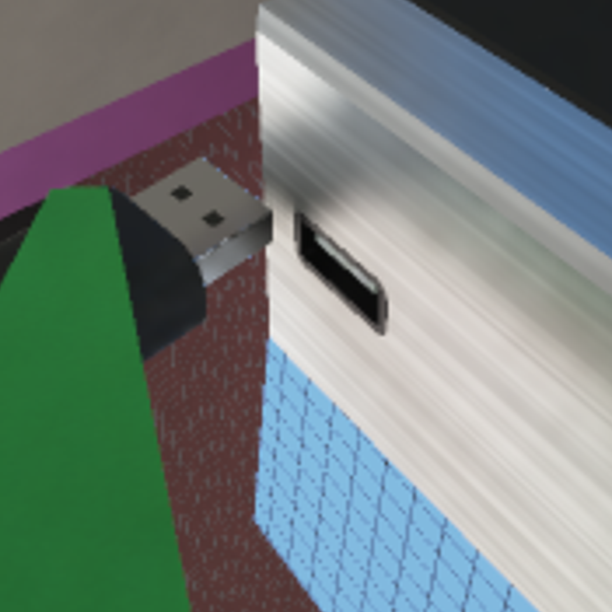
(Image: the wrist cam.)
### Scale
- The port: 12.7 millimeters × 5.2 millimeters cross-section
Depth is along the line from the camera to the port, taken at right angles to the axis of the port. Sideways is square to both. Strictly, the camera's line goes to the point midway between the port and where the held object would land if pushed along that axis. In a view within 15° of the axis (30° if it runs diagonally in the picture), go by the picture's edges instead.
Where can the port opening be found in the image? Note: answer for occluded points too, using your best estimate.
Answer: (339, 271)

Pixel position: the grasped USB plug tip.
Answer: (237, 197)

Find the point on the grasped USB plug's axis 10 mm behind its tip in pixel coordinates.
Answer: (167, 241)

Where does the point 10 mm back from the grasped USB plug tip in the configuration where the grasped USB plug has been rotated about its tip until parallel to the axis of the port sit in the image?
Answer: (161, 236)

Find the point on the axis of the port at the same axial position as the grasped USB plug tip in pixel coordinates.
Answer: (322, 281)

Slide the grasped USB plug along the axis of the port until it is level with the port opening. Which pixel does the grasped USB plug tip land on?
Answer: (253, 189)

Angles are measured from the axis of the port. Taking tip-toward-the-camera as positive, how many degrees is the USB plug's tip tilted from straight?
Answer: -4 degrees

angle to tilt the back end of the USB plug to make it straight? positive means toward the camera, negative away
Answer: -4°

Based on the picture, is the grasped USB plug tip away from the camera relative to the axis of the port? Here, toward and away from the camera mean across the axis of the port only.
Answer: Yes

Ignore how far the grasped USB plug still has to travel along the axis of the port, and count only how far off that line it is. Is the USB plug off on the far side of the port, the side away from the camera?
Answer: Yes

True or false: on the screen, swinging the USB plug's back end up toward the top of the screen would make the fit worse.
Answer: False
